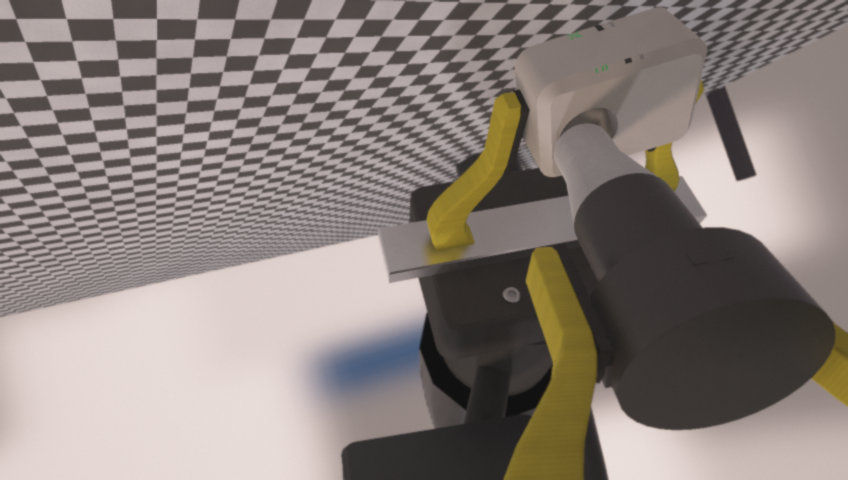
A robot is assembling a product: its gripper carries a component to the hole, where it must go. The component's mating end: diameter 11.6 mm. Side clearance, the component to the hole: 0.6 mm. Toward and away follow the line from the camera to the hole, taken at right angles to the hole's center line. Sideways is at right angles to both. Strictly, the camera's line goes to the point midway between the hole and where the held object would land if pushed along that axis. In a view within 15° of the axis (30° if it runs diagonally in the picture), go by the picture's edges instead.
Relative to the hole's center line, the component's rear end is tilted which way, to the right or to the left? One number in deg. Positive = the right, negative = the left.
0

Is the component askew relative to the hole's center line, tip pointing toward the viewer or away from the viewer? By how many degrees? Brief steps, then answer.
Tip at (580, 147)
50 mm back along its center line: (696, 330)
If it were straight, that would be at (717, 355)
The difference has a component of 25.8 px toward the viewer
At about 2.78 px/mm, that's 25.8 / 2.78 = 9.3 mm
Its rear end leans asin(9.3 / 50) = 11° that way, so its tip points away from the viewer
=> away, 11°
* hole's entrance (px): (588, 134)
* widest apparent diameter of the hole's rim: 65 px
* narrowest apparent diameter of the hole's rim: 42 px
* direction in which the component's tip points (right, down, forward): [-0.08, -0.63, 0.77]
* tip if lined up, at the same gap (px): (593, 141)
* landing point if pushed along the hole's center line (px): (576, 141)
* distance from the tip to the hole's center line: 2.8 mm
